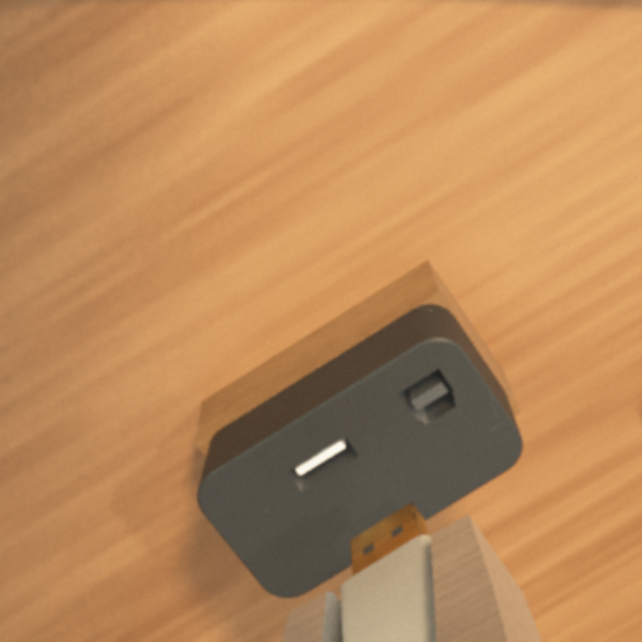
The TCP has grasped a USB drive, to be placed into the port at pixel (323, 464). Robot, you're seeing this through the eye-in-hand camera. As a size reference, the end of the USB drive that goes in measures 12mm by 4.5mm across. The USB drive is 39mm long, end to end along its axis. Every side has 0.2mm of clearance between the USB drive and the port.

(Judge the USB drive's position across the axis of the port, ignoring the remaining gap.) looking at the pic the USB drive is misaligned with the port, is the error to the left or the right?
to the right
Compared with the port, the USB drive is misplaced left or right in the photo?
Right
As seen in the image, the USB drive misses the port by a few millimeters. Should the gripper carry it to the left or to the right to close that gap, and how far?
To the left, 11 mm
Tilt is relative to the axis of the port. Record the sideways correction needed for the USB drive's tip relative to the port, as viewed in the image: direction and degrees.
Right, 2.2°
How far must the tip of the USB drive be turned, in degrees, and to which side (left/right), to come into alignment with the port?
2.2 degrees, right
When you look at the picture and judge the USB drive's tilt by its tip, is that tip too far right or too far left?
The tip is too far left.
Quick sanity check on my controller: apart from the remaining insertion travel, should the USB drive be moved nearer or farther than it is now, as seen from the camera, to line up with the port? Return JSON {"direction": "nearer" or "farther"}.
{"direction": "nearer"}
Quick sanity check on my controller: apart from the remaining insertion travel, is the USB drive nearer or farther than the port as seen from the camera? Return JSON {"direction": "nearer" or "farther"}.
{"direction": "farther"}
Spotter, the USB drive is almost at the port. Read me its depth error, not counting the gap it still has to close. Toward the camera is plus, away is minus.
-2 mm
